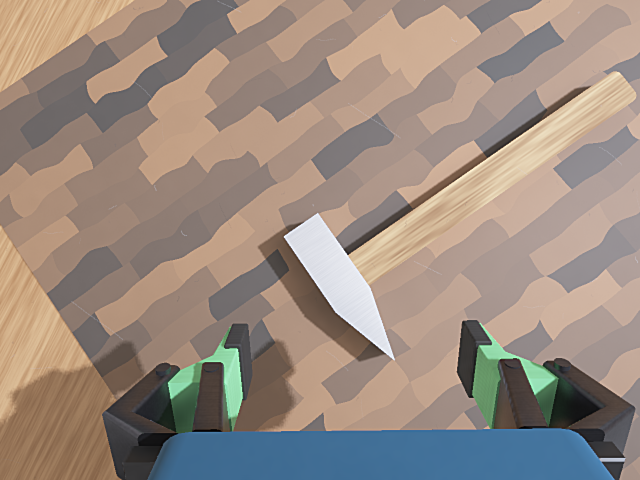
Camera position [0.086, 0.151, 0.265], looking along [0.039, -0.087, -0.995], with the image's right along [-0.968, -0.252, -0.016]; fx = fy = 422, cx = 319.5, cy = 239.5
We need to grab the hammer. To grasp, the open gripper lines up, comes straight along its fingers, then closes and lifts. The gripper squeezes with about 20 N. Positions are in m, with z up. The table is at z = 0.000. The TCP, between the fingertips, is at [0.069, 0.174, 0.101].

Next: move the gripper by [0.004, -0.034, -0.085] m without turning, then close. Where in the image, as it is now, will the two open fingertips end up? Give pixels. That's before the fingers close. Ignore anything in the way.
[284, 267] and [419, 265]

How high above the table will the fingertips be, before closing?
0.017 m

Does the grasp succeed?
No.
